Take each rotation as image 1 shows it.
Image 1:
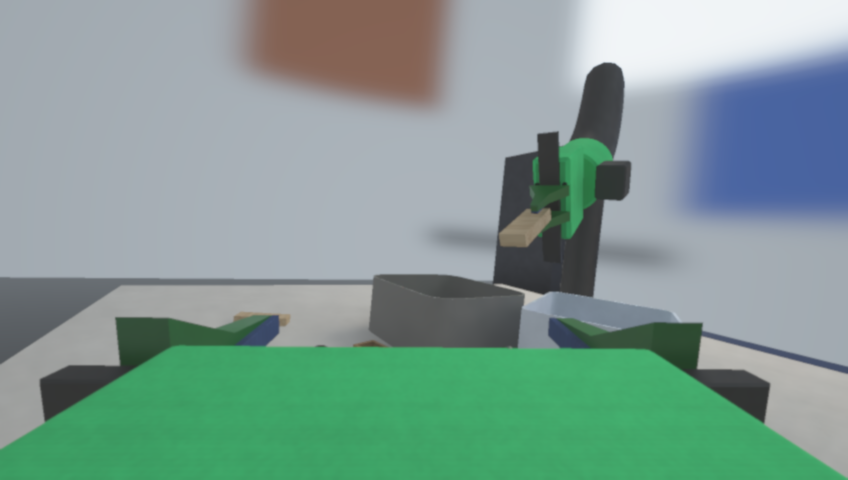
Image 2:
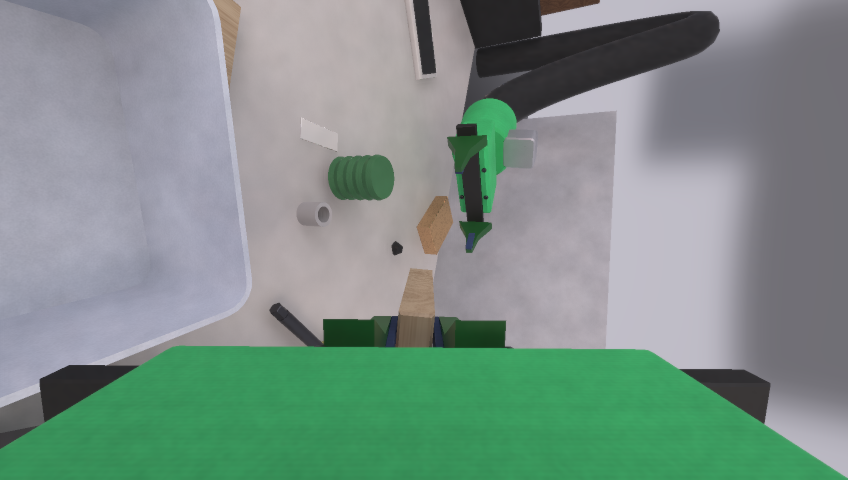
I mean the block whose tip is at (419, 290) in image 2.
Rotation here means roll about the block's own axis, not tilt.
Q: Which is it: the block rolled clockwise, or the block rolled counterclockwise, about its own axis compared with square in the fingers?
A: Counterclockwise
